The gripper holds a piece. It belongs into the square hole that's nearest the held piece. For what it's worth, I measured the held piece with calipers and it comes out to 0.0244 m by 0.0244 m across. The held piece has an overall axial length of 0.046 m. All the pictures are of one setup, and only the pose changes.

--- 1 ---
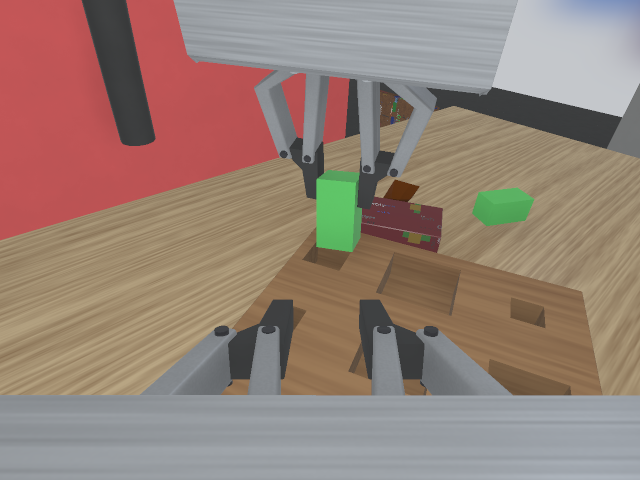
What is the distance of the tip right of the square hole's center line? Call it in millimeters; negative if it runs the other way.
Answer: 6.6

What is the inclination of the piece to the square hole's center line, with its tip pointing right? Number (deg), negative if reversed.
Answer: 2

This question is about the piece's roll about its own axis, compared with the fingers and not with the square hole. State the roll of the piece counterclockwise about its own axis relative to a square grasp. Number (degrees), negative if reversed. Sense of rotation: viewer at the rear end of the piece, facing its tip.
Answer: 0

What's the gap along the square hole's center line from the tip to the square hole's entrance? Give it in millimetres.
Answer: 3.3 mm

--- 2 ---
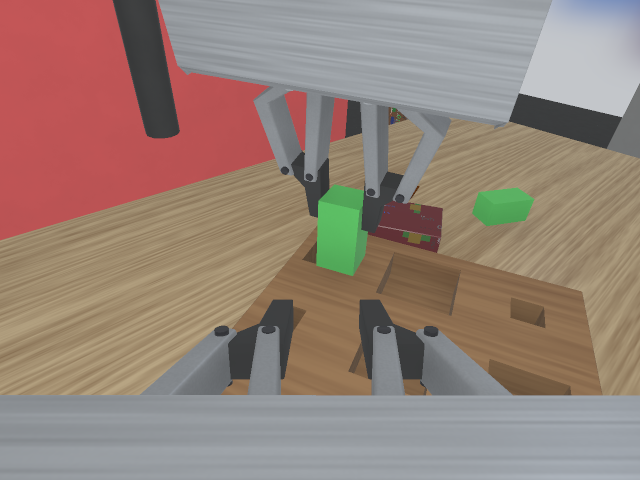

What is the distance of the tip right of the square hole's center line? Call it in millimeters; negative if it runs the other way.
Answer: 8.8

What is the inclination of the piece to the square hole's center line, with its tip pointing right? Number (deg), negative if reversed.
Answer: 0

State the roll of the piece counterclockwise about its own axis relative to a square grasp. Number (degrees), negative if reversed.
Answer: 0

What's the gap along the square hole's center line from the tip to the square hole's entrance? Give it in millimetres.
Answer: 1.4 mm

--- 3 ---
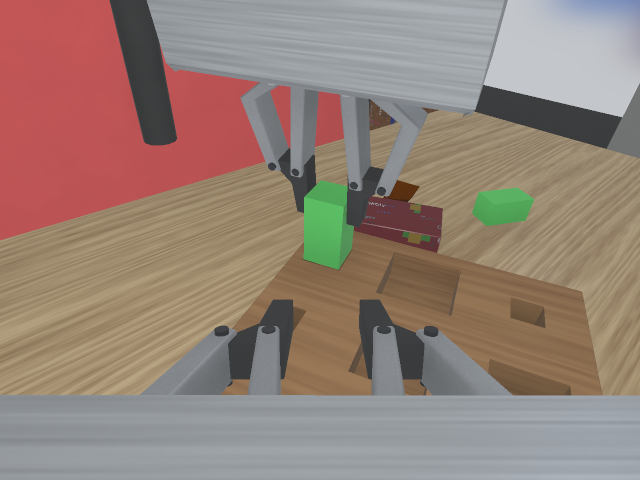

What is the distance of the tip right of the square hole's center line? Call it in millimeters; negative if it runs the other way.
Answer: 0.0

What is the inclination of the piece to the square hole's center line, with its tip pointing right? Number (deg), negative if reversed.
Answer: 0

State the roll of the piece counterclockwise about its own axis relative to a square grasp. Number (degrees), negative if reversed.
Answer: 0

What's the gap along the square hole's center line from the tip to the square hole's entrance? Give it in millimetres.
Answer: 0.1 mm

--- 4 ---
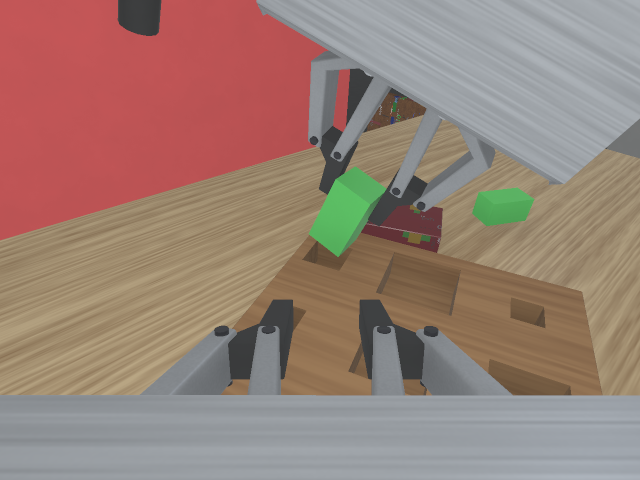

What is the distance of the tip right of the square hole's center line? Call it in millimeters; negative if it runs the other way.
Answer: 2.3

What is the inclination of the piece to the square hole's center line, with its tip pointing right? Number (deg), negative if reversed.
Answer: -19

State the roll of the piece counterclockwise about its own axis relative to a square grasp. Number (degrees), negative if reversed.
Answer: -9

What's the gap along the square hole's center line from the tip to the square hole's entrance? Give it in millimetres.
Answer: 9.8 mm

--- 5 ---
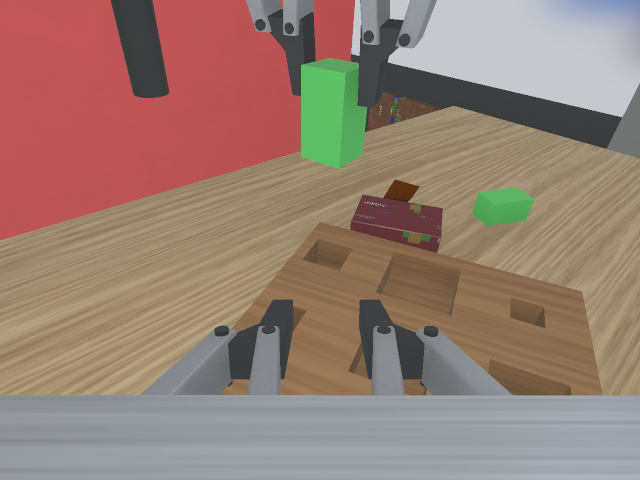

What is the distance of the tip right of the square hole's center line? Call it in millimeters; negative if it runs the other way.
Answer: -0.9

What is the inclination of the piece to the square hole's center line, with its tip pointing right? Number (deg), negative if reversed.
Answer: 0

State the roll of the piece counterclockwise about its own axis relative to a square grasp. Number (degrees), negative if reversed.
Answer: -10

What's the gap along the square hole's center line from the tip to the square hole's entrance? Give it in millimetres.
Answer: 69.8 mm

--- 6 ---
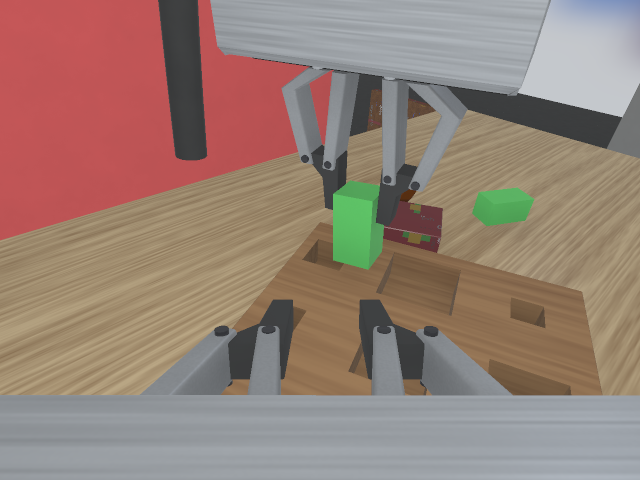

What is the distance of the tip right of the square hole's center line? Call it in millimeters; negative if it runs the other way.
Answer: 19.6

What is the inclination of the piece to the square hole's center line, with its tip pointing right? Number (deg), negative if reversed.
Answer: 3

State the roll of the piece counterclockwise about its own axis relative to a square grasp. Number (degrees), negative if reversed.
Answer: 0

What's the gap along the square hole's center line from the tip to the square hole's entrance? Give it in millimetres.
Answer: 2.1 mm

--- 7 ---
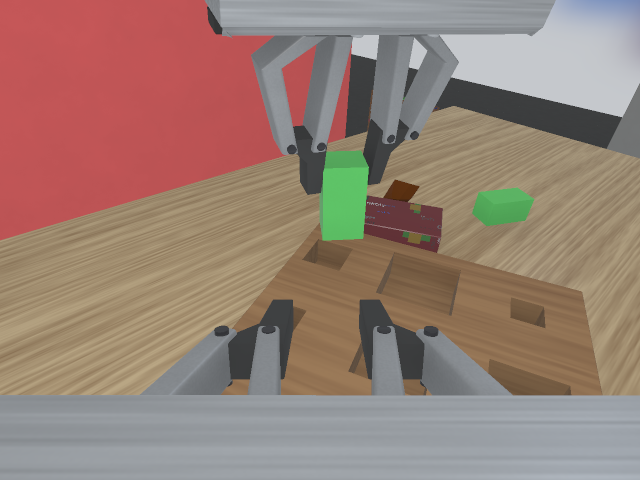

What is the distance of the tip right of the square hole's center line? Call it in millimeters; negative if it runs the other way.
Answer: 6.7

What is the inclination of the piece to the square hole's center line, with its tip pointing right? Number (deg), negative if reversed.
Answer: 2

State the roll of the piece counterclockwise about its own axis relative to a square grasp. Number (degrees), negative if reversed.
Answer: -18

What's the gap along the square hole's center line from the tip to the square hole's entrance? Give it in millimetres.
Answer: 22.1 mm

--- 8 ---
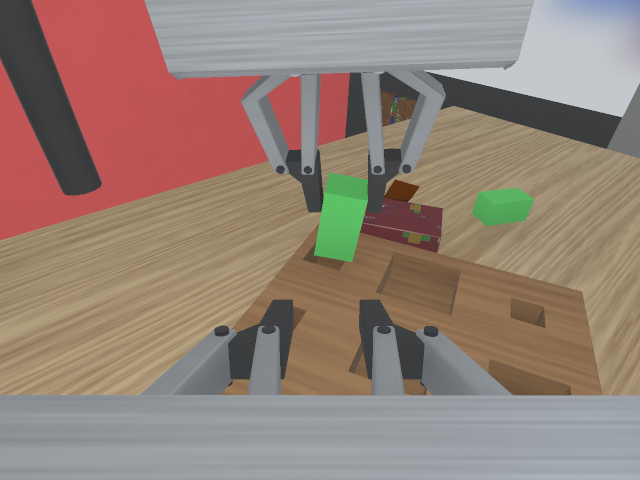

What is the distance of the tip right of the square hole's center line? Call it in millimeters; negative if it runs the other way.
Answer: 3.9

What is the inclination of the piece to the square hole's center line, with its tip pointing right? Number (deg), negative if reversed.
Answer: -6

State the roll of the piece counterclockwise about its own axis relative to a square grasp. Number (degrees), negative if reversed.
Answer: 0

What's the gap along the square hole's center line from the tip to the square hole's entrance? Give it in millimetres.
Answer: 6.4 mm
